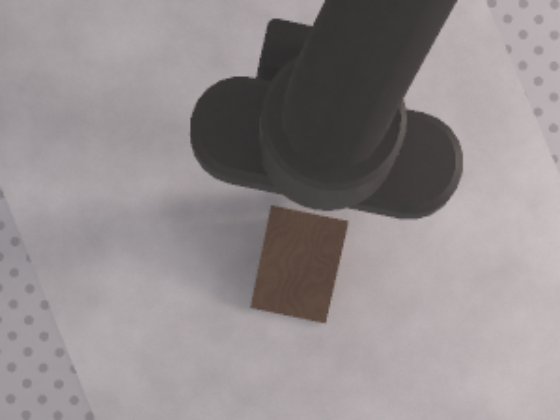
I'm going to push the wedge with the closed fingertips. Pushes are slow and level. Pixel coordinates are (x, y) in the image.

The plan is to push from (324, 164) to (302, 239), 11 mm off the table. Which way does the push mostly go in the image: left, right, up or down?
down

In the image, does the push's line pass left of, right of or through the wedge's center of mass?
Through it

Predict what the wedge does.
It slides along with almost no turn.
